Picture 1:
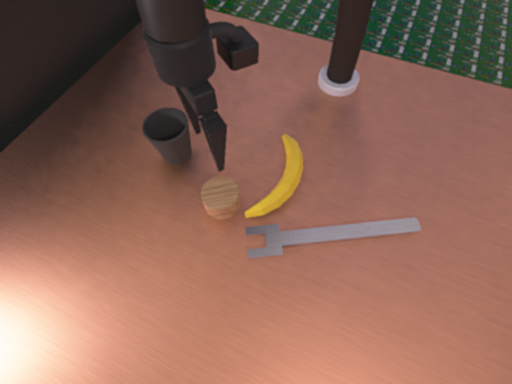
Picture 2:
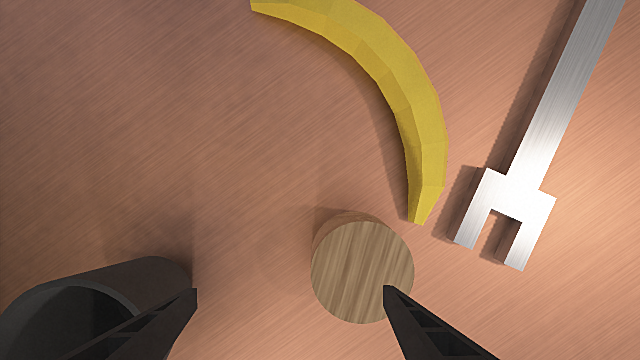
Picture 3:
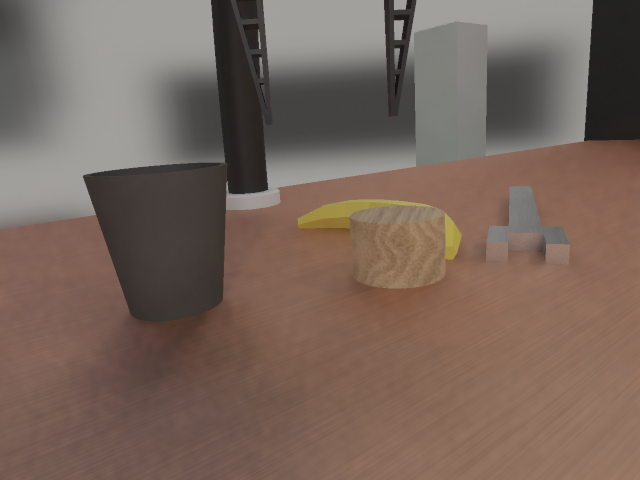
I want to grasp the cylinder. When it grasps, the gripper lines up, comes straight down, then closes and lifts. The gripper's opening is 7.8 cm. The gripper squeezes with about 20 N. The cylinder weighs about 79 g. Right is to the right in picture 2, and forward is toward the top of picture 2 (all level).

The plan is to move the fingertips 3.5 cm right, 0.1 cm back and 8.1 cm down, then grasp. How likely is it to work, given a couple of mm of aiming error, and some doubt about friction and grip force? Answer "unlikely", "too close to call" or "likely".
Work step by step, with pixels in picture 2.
Open fingertips: (292, 250) and (411, 249)
Their height above the table: 2.5 cm
Way in: clear.
The fingers overlap it by 1.7 cm from their tips.
Width at the pads: 6.2 cm
Once gripped, the pads press on it about 10° from head-on.
Weight: about 79 g
Center of mass: (358, 262), 1.0 cm horizontally from the middle of where it's gripped
The pads can hold that.
Answer: likely

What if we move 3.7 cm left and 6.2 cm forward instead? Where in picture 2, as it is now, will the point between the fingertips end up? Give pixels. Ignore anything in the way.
(198, 149)

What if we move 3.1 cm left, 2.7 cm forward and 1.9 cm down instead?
(225, 225)
